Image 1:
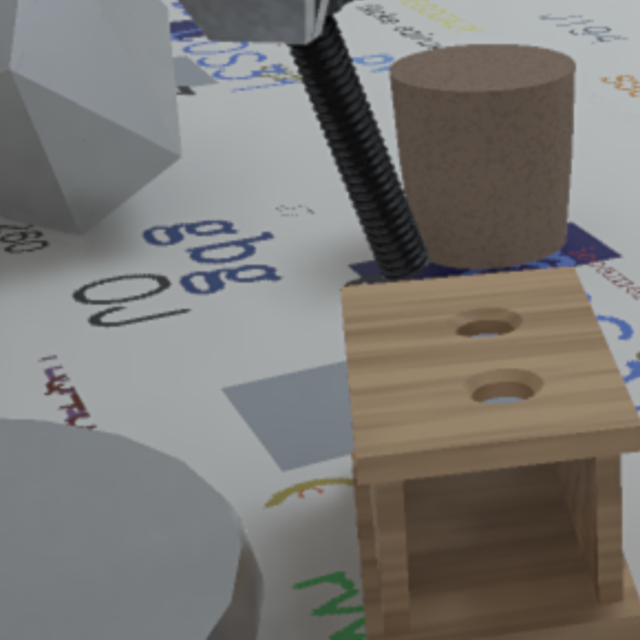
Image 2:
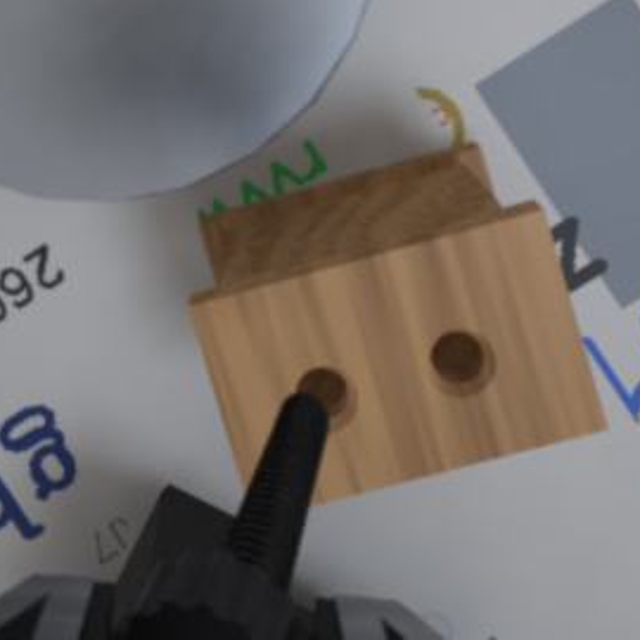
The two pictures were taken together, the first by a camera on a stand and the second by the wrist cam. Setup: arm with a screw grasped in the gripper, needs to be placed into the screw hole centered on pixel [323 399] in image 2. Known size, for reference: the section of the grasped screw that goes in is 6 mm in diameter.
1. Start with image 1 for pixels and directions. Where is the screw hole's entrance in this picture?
[502, 385]
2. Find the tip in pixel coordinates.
[406, 267]
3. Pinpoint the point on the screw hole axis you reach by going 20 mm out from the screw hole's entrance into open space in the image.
[496, 229]
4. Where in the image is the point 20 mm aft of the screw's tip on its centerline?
[347, 122]
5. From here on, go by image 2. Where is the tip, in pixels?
[304, 418]
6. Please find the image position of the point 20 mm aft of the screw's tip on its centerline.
[268, 528]
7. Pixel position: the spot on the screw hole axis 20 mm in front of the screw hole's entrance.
[344, 528]
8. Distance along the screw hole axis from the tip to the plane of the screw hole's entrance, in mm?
16.7 mm
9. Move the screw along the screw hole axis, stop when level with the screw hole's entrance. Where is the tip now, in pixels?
[293, 330]
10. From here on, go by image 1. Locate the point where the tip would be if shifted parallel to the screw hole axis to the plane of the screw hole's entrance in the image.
[413, 399]
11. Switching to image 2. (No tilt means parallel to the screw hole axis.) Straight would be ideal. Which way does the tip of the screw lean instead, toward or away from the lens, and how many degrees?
Away from the lens, 15°
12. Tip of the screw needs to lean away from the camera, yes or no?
No
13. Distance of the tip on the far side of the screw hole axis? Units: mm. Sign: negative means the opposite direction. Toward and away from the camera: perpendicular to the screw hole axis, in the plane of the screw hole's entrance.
-10.3
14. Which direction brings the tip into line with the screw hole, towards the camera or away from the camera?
Away
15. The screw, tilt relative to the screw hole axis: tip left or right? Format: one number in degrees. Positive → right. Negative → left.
12
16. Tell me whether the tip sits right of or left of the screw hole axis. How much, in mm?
2.6 mm left
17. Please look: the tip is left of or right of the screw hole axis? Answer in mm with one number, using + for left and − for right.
2.6
